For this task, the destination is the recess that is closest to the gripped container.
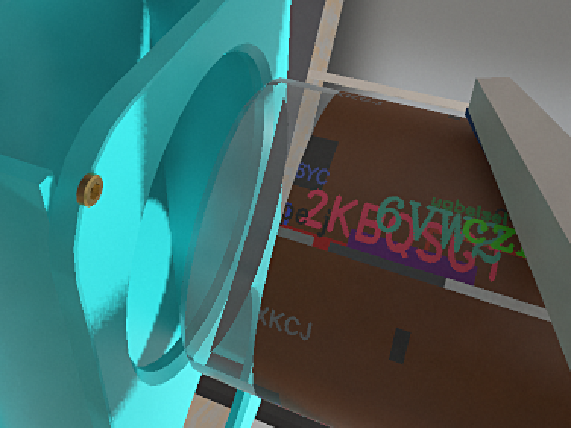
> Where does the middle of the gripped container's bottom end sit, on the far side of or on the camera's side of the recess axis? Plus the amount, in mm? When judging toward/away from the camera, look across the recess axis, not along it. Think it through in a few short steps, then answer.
Leading end at [242, 218], recess at [215, 210]
Gap along the axis ≈ 6.6 mm
Pushed straight in, it lands at [215, 210]
Its miss has a component of 0.0 px towards the camera
Scale that way ≈ 1.35 px/mm
Offset = 0.0 / 1.35 = 0.0 mm
Answer: 0.0 mm

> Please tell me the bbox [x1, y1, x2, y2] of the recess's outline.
[132, 53, 271, 375]

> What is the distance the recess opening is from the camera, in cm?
14.6 cm

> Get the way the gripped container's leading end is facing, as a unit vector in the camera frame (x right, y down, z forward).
[-0.91, -0.22, 0.36]

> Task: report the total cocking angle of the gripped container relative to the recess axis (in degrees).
0
